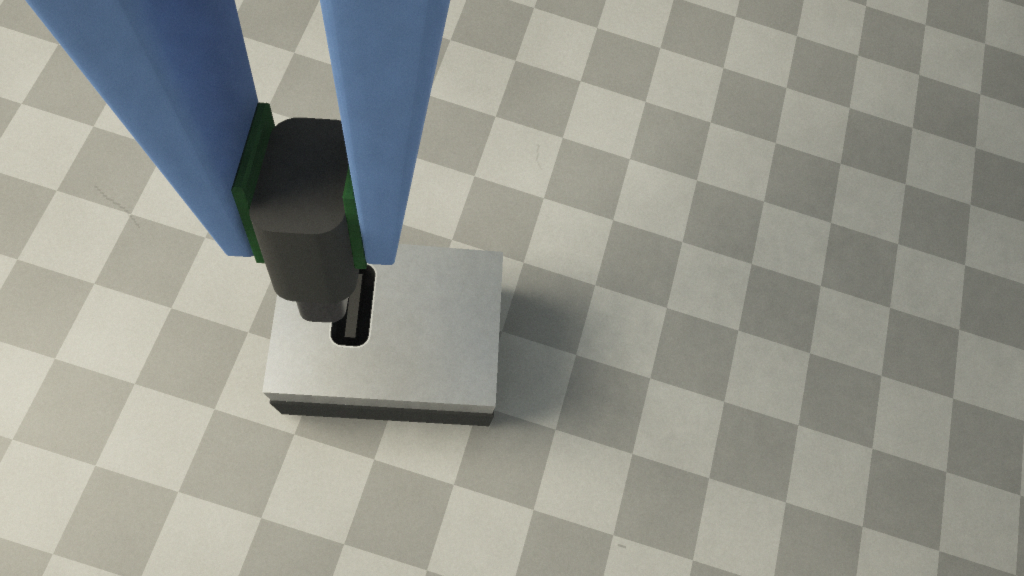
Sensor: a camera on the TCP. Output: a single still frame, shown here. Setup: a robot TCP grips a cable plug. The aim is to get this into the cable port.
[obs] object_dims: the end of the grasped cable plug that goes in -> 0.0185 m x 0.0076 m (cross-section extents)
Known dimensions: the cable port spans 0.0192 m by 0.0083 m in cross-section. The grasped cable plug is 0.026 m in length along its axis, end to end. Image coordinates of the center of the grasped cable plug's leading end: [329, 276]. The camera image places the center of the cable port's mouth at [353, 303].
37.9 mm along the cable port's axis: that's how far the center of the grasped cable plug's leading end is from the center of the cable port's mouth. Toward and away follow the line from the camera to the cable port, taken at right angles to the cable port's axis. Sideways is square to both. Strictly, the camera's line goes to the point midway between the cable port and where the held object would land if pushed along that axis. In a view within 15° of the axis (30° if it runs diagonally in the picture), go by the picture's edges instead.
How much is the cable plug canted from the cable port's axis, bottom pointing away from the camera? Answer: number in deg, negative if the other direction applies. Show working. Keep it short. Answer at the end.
If it were straight, the cable plug would be seen about 21° from end-on
It's seen about 36° from end-on
Its back end leans 36 - 21 = 15° away from the camera, so its bottom points toward the camera
So: -15
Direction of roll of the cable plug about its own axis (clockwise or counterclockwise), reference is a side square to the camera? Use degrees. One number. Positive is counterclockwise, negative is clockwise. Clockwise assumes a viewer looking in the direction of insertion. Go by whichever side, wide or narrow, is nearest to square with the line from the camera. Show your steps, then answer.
Across its bottom, its midline runs from [306, 275] to [351, 277]
Square to the camera, that would run from [306, 281] to [351, 272]
So it's rolled about 19° clockwise
So: -19
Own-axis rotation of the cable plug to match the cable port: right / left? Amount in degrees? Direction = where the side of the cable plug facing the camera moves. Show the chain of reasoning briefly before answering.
Across its bottom, its midline runs from [306, 275] to [351, 277]
Matched to the cable port, that would run from [306, 275] to [351, 277]
So it's rolled about 0°
So: 0°
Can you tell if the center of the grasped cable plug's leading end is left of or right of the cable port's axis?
Left
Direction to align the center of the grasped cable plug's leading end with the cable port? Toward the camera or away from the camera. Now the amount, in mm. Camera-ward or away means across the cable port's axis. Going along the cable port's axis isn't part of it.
Away, 6.7 mm
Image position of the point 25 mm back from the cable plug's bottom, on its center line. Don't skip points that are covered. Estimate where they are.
[307, 176]
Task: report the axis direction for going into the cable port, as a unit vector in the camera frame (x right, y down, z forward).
[-0.10, 0.32, 0.94]
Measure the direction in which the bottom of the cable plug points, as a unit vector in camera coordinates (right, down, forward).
[-0.07, 0.56, 0.82]
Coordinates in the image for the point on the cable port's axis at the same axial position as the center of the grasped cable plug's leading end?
[332, 237]
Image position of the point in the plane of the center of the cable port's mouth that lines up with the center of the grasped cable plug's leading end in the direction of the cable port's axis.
[351, 335]
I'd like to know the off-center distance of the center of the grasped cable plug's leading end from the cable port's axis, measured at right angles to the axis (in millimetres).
7.2 mm
